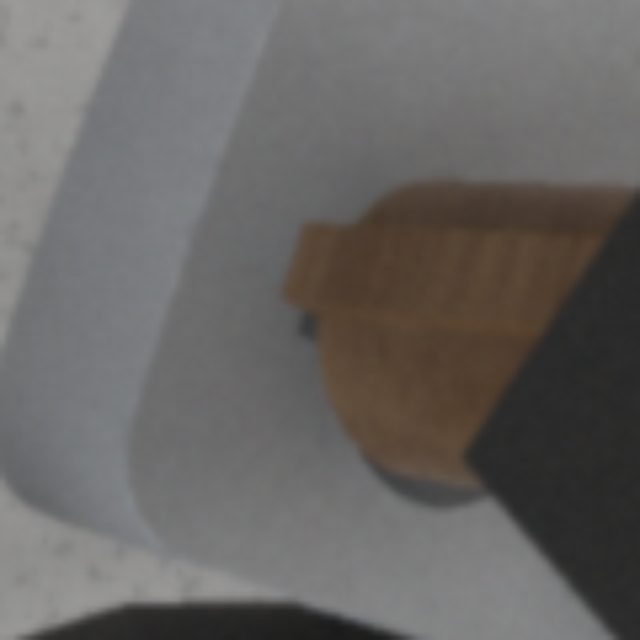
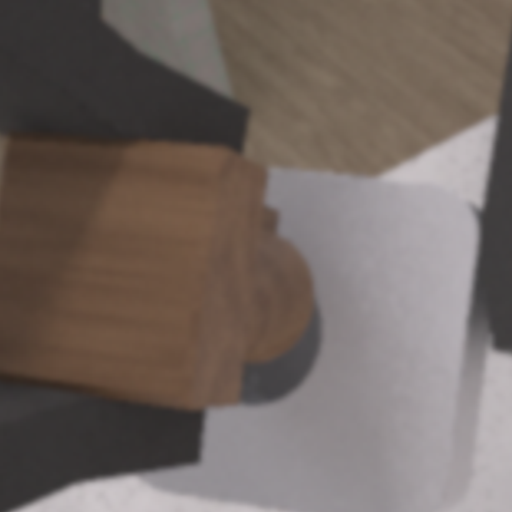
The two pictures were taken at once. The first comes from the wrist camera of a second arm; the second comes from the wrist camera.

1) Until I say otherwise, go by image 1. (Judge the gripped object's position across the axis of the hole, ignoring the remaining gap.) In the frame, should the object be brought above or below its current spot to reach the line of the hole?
Below
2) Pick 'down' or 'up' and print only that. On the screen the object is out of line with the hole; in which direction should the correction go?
down
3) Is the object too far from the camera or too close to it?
Too close to the camera, by 4.5 mm.
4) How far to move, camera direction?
4.5 mm away from the camera.
